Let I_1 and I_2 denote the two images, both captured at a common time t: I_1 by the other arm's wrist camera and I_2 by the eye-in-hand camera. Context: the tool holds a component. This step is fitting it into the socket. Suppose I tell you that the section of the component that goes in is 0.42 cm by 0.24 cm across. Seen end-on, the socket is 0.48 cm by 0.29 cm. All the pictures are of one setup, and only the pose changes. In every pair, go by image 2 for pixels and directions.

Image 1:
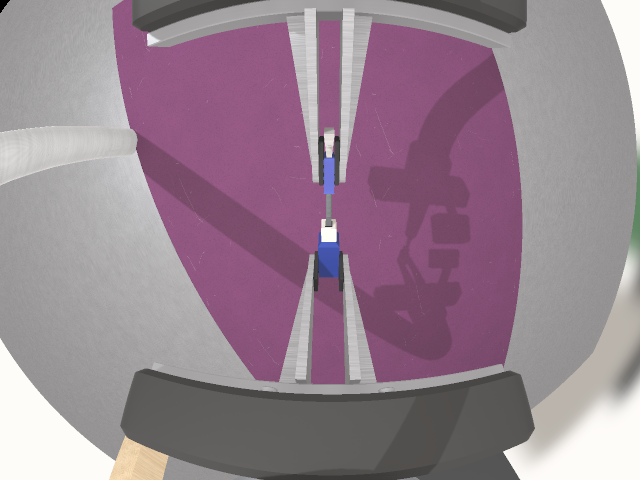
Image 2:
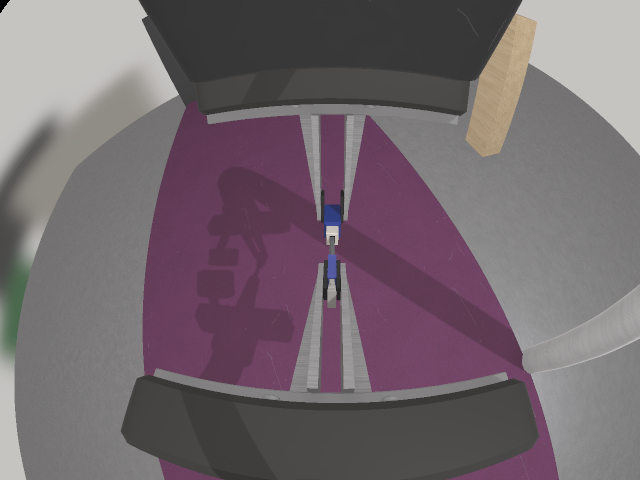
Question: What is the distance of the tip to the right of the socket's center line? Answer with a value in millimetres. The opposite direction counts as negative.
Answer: 0.0
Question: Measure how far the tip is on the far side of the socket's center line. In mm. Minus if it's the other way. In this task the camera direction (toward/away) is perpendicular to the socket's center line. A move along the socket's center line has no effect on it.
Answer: 0.0
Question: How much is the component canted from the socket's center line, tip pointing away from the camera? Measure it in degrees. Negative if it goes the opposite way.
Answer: 0
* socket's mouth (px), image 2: (332,239)
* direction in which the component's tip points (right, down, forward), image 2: [0.02, -0.65, 0.76]

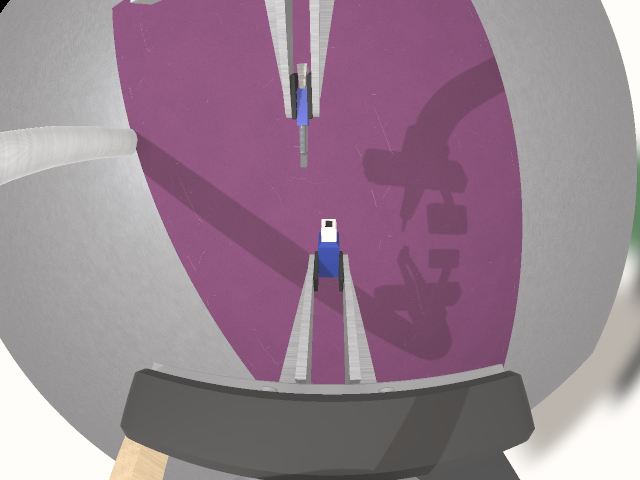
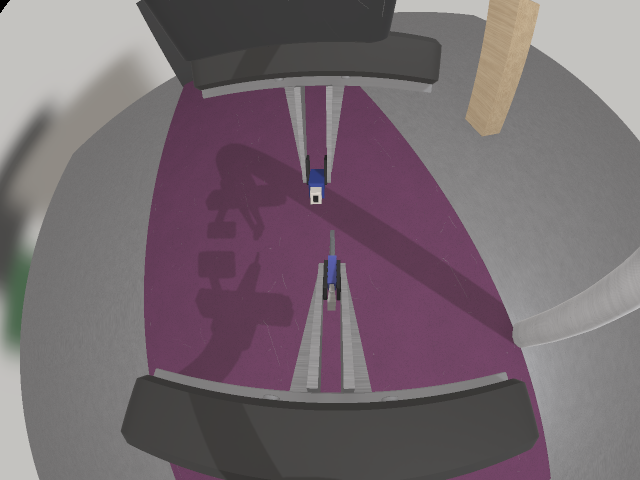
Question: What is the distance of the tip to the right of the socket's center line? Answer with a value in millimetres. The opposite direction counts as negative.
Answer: 10.5
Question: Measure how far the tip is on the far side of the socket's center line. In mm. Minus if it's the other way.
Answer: 3.5
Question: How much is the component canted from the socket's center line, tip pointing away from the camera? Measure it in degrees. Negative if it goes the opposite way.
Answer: -11
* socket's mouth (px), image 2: (315,198)
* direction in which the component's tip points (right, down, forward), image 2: [0.02, -0.84, 0.54]

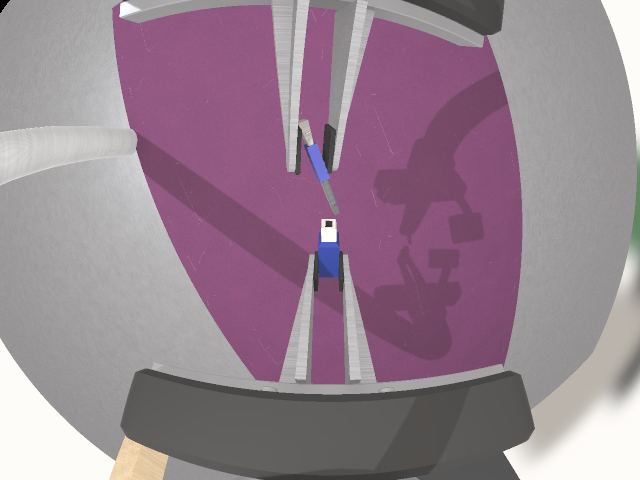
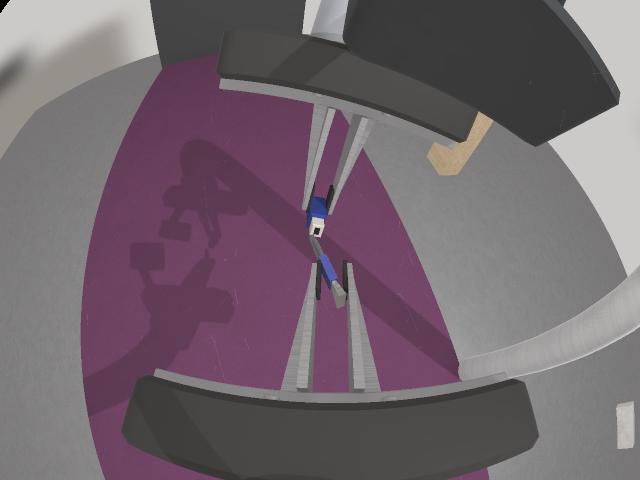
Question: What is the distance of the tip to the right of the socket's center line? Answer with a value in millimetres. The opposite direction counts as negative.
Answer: -3.0
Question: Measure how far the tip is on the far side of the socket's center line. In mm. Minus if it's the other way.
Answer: -1.0
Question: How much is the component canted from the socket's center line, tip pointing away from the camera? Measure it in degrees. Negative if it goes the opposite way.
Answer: -8
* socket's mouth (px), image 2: (316,231)
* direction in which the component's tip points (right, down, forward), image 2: [-0.36, -0.72, 0.59]

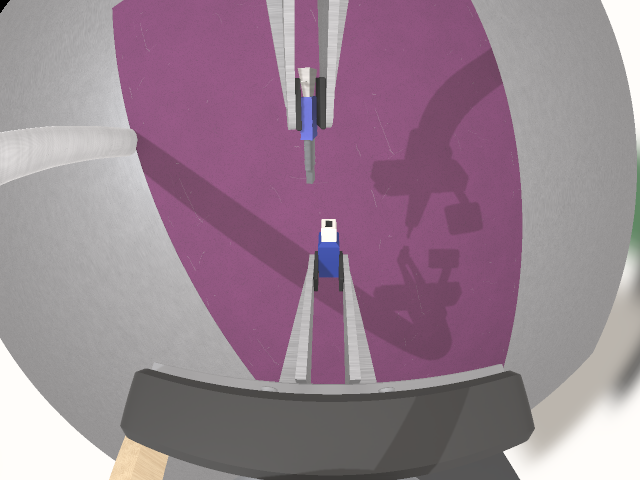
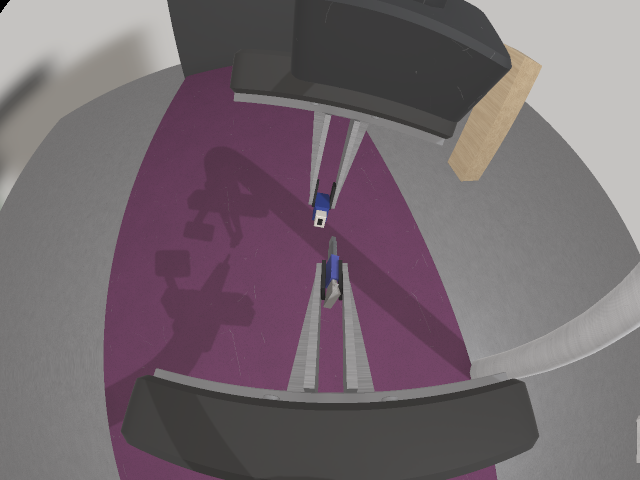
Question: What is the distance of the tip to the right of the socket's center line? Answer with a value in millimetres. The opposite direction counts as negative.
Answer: 7.9
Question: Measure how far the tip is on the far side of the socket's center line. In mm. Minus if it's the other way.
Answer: -5.4
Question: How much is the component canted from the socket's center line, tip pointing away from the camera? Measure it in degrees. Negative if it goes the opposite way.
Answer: -2
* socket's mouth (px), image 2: (319,222)
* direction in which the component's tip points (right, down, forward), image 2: [0.02, -0.67, 0.74]

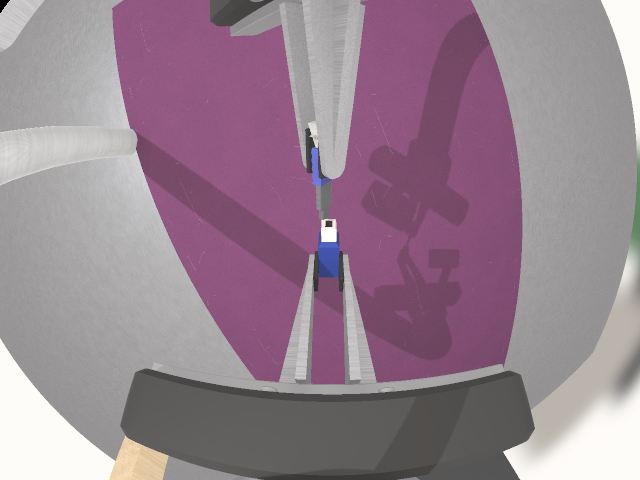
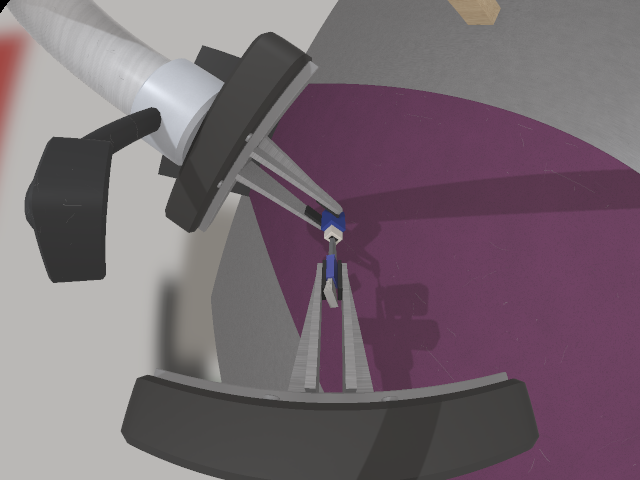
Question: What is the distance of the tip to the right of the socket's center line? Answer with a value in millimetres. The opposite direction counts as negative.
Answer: -0.1
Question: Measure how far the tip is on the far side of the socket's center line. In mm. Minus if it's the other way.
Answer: -2.7
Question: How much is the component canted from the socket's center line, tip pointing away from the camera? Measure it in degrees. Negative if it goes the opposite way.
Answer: 1
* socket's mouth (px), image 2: (333,239)
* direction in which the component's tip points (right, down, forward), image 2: [0.04, -0.64, 0.77]
